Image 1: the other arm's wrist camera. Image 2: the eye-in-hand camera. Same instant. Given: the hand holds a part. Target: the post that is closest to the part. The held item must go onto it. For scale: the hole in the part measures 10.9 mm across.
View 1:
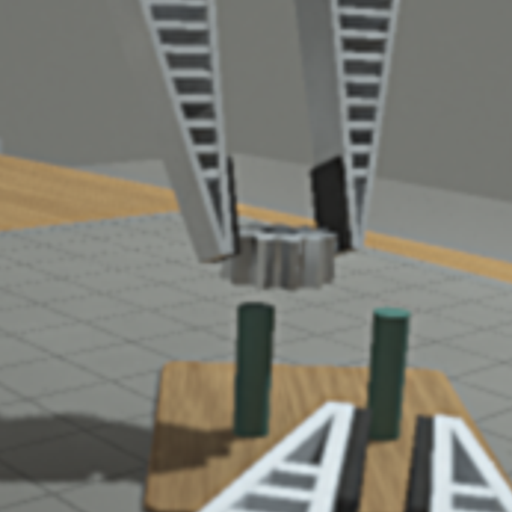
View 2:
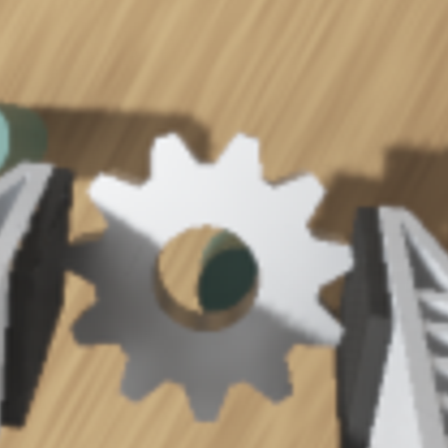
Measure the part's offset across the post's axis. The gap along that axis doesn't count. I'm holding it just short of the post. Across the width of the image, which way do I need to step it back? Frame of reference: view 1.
To the left.
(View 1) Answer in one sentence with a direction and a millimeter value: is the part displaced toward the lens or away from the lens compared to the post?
It is displaced 1.4 mm toward the lens.
